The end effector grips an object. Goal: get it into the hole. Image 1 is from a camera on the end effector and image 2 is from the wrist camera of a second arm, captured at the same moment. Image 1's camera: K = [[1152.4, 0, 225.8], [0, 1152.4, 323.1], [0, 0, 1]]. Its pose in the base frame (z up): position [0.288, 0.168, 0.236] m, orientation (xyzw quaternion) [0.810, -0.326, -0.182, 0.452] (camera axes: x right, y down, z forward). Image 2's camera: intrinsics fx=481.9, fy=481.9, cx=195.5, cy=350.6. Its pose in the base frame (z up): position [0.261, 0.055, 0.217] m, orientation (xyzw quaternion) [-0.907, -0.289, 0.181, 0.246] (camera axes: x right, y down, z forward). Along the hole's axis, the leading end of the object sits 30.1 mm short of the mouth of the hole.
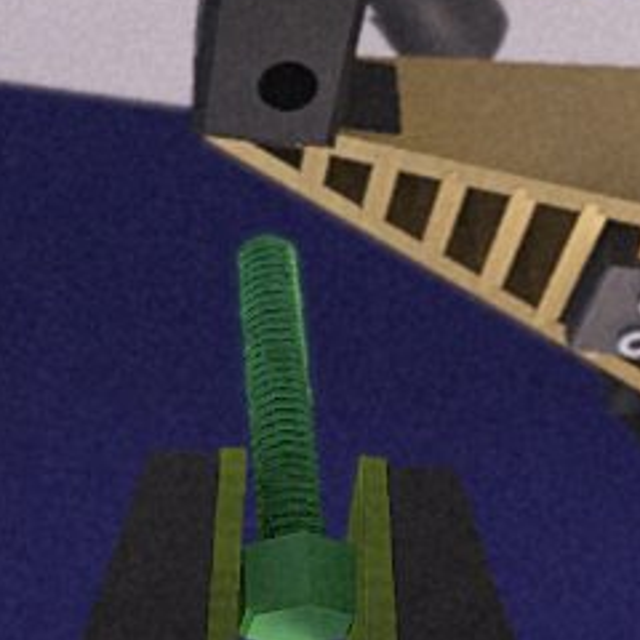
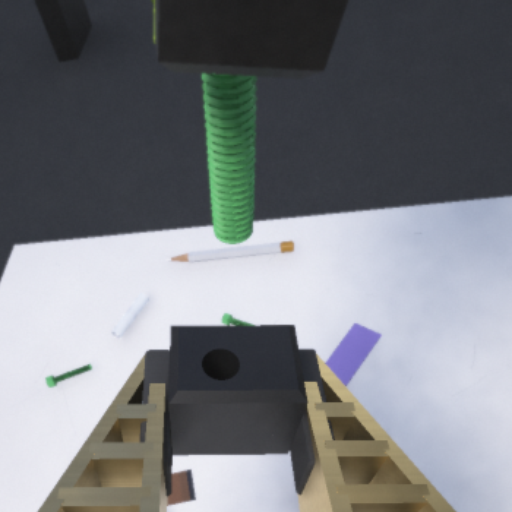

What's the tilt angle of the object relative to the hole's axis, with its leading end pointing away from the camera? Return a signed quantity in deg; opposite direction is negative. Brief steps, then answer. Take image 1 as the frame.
If it were straight, the object would be seen about 44° from end-on
It's seen about 49° from end-on
Its rear end leans 49 - 44 = 5° away from the camera, so its leading end points toward the camera
=> -5

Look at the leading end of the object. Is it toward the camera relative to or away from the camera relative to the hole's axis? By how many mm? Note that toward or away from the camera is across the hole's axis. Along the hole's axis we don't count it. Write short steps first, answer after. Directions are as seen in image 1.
Image 1: leading end at (265, 253), hole at (287, 87)
Image 2: leading end at (233, 230), hole at (220, 364)
Let g be the gap along the axis, d the offset away from image 1's camera, and s the offset to the right in image 1
s ≈ -3.1 mm
In image 1 it looks 16.5 mm out along the axis: 0.58 g + 0.81 d + 0.02 s = 16.5
In image 2 it looks 19.8 mm out along the axis: 0.57 g - 0.23 d - 0.79 s = 19.8
Solving: g = 30.0 mm, d = -1.0 mm
=> 1.0 mm toward

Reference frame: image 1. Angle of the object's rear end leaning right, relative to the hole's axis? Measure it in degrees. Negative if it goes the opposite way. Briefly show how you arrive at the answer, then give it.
Leading end at (265, 253)
30 mm back along its center line: (289, 515)
If it were straight, that would be at (272, 497)
The difference has a component of 16.6 px right
At about 11.67 px/mm, that's 16.6 / 11.67 = 1.4 mm
Its rear end leans asin(1.4 / 30) = 3° that way, so its leading end points left
=> 3
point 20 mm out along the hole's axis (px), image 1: (293, 195)
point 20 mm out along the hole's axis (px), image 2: (226, 293)
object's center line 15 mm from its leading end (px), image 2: (231, 139)
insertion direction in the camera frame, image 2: [0.00, 0.59, 0.81]
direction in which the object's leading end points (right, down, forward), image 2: [0.09, 0.53, 0.84]
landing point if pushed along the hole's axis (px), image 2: (223, 350)
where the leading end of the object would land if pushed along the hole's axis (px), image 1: (261, 80)

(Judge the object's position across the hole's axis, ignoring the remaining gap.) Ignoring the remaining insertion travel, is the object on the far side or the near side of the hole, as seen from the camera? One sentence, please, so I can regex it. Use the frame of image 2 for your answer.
It is on the far side.

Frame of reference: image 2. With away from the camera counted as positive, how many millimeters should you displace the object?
-3.3 mm
